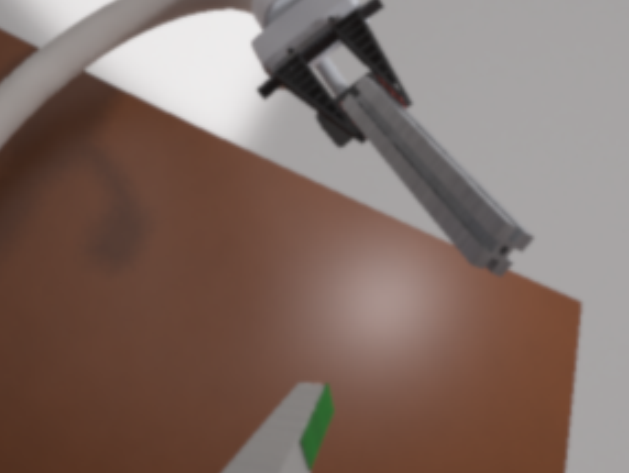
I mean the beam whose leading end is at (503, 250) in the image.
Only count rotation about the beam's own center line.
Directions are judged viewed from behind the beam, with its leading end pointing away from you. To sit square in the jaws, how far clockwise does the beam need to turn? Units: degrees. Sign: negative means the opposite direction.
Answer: -18
